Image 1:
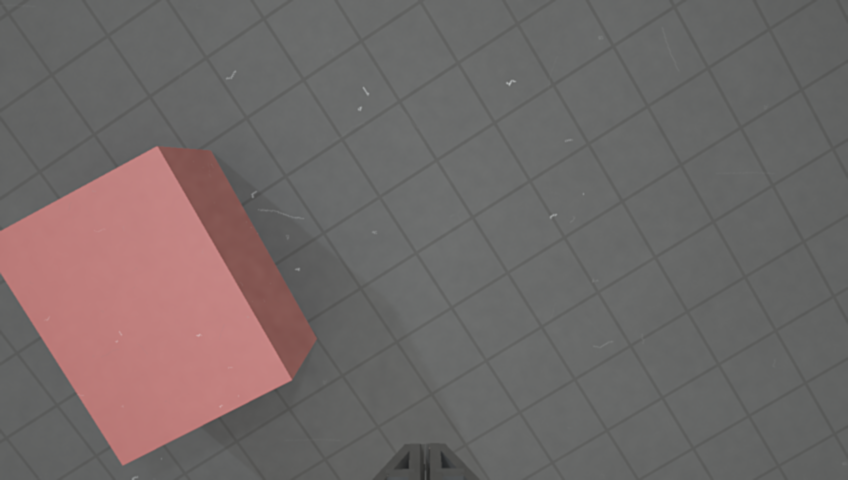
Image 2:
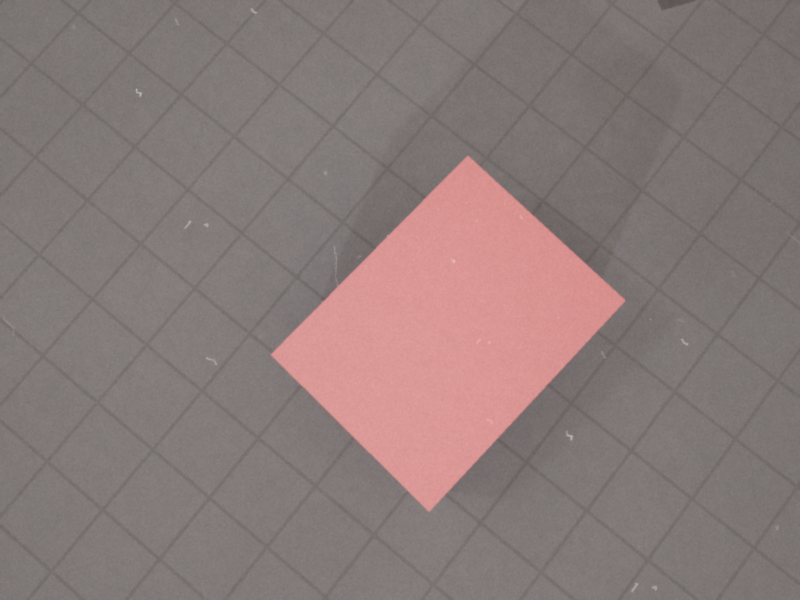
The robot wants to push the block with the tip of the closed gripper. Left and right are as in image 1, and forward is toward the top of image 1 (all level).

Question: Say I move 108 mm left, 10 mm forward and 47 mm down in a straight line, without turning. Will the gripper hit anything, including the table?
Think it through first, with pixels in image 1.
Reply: Path of the gripper's tip: [425, 472] to [64, 356]
Height above the table: 67 mm to 20 mm
After 76 mm, a finger hits the block at [171, 413].
Answer: Yes.
